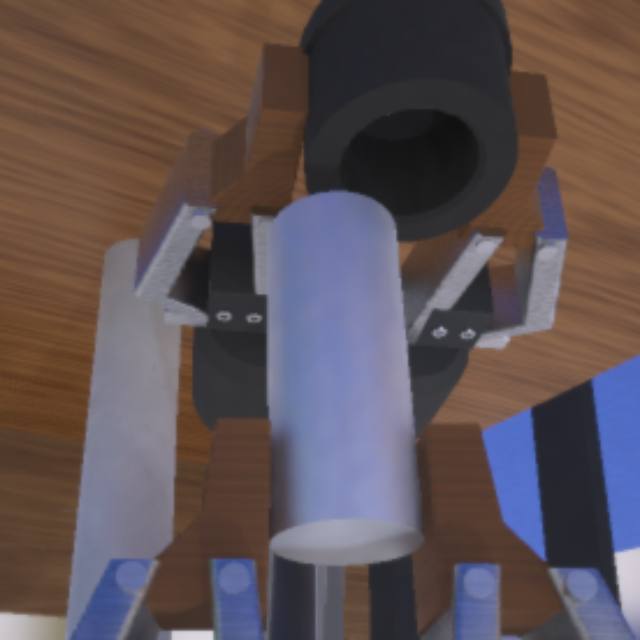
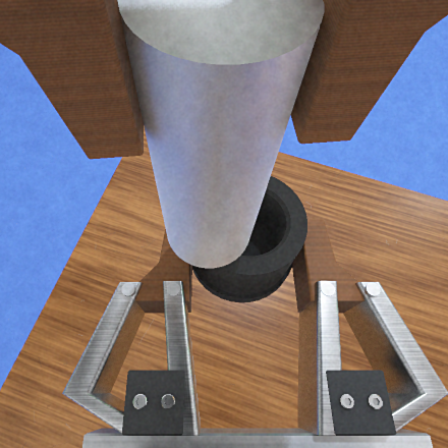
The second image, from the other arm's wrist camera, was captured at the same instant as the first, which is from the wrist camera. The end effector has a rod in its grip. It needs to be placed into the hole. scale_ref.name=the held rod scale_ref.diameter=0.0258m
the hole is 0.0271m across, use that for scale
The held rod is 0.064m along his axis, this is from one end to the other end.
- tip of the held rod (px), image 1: (331,239)
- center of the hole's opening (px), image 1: (408,171)
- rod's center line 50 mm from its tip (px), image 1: (342,466)
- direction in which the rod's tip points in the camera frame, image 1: [-0.01, -0.92, 0.38]
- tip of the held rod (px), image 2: (208,228)
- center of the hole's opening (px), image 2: (248,218)
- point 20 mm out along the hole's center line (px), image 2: (256,185)
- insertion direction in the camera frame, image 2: [0.00, 0.41, 0.91]
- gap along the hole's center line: 10.4 mm
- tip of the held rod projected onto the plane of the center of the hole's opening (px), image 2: (208,242)
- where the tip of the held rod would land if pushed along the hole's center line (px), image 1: (330,199)
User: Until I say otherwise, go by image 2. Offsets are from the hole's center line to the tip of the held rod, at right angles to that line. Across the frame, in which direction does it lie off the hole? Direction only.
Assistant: left
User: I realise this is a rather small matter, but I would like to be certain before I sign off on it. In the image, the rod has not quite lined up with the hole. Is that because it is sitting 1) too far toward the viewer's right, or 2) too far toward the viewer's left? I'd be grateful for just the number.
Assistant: 2
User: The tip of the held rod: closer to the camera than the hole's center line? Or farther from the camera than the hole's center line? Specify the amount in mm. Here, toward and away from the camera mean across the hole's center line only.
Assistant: closer, 11.2 mm
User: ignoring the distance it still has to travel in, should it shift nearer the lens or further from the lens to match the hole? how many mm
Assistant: further from the lens, 11.2 mm
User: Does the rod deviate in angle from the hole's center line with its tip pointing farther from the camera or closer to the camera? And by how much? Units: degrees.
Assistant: 0°
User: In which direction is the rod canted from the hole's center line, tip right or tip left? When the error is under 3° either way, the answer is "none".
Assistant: none
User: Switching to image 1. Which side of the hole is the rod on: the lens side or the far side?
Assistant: the far side
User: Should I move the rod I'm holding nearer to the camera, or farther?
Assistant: I should move it nearer.
